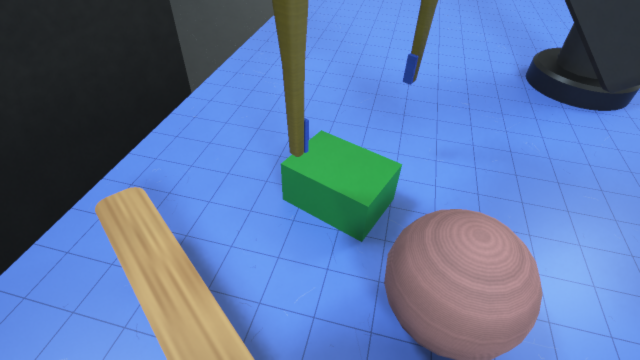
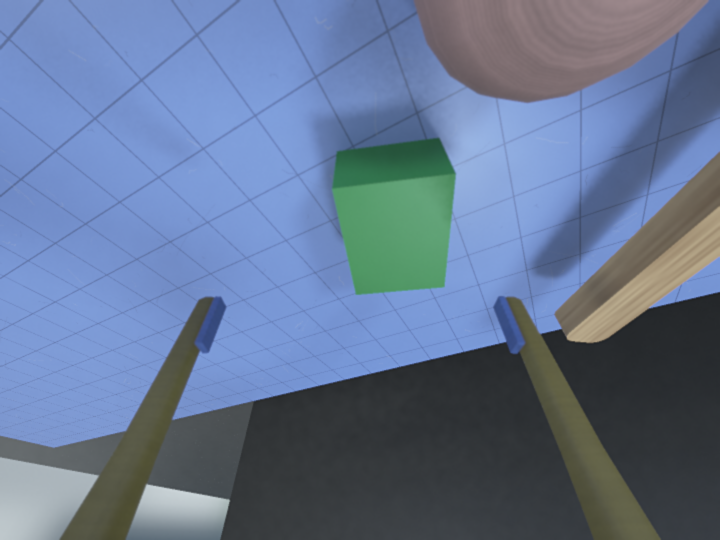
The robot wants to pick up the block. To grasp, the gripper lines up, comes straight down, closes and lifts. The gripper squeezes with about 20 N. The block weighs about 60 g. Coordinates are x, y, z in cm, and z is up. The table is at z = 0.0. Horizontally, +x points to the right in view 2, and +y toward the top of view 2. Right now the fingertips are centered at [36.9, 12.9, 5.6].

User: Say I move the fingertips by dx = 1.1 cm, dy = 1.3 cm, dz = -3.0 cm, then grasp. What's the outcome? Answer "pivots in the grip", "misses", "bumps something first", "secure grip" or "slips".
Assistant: secure grip

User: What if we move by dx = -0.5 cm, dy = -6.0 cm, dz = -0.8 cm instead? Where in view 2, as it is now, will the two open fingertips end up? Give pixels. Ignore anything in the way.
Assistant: [258, 364] and [440, 364]

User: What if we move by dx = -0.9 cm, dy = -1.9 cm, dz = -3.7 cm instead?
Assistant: [244, 264] and [438, 264]

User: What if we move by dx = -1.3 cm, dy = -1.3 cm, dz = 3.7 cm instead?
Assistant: [151, 435] and [476, 434]

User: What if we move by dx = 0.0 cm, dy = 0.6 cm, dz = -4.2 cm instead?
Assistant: [251, 212] and [467, 212]

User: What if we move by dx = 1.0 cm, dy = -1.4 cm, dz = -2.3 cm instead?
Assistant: [275, 279] and [490, 279]

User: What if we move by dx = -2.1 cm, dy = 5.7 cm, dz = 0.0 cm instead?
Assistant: [25, 120] and [480, 120]
